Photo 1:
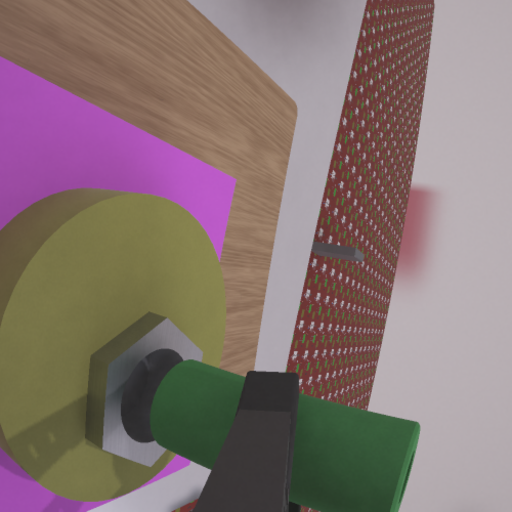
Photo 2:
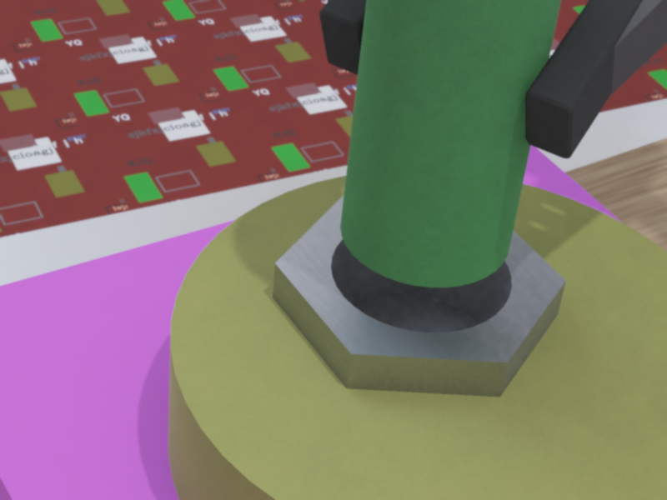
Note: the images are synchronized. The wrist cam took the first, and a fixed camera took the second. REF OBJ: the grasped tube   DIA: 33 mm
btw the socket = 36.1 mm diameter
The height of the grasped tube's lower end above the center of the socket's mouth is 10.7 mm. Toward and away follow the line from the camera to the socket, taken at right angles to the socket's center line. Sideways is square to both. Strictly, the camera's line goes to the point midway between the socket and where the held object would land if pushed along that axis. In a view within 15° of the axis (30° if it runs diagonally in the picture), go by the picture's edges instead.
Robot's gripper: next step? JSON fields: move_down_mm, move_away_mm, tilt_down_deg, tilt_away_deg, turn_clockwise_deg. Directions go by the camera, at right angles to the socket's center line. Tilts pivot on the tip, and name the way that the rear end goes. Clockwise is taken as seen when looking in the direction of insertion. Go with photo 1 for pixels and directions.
{"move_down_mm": 0.9, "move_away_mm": -0.8, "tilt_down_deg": 0, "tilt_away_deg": 0, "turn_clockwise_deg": 0}
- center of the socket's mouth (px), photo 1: [157, 396]
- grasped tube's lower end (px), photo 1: [182, 404]
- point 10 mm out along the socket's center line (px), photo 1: [178, 406]
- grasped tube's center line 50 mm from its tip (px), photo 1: [318, 453]
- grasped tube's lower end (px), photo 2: [425, 232]
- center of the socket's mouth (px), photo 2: [421, 271]
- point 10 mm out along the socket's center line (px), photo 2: [427, 232]
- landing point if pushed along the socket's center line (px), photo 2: [418, 275]
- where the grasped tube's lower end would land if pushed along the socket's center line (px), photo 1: [159, 394]

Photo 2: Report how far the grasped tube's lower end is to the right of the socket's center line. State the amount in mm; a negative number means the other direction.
-1
